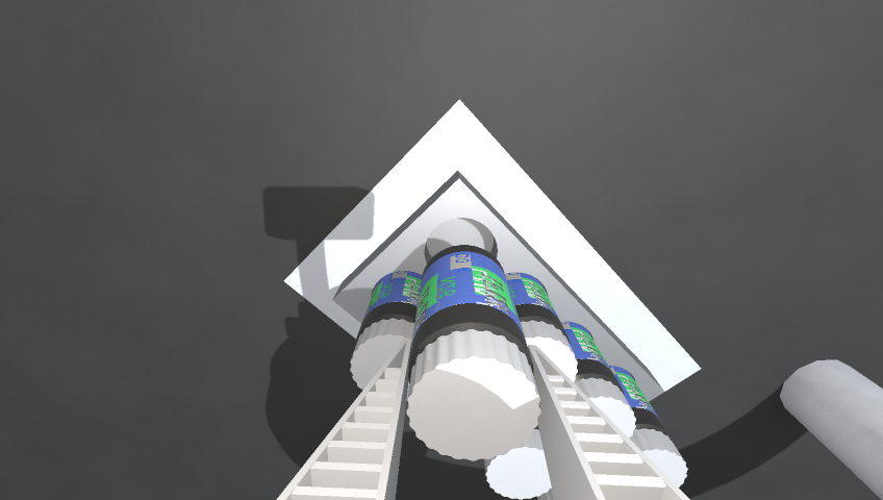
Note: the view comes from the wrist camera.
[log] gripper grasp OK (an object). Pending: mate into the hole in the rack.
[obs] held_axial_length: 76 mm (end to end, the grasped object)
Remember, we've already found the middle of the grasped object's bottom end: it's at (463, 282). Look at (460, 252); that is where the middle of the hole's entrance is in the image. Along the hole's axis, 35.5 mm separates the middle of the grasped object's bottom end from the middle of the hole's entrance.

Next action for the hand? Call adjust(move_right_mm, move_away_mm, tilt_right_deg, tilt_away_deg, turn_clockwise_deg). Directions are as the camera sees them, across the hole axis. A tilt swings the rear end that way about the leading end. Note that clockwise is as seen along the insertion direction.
adjust(0.2, 0.5, 0, 0, 0)
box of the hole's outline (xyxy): [424, 217, 497, 285]
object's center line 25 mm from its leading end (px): (465, 311)
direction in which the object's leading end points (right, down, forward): [0.02, -0.37, 0.93]
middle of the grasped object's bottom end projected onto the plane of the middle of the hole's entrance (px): (460, 251)
